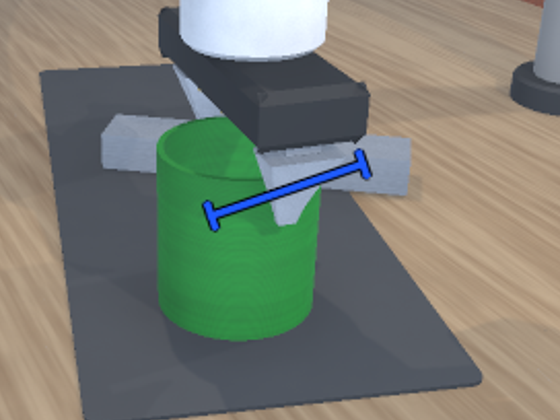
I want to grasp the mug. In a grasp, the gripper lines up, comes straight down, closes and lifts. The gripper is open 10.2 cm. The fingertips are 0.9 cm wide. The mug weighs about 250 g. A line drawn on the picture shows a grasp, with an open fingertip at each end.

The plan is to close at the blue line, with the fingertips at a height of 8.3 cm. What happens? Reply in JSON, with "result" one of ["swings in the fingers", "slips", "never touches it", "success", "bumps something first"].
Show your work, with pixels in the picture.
Open fingertips: (211, 215) and (362, 164)
Way in: clear.
The fingers overlap it by 1.0 cm from their tips.
They meet a corner or a slope.
That's too steep for friction to hold.
Answer: {"result": "slips"}
